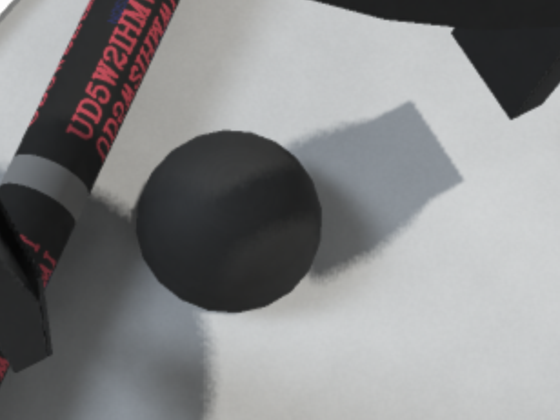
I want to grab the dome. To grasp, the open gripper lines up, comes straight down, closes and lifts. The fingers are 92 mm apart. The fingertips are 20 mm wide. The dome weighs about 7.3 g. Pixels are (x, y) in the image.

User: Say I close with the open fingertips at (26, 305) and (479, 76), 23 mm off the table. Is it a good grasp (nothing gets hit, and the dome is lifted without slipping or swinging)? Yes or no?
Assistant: No
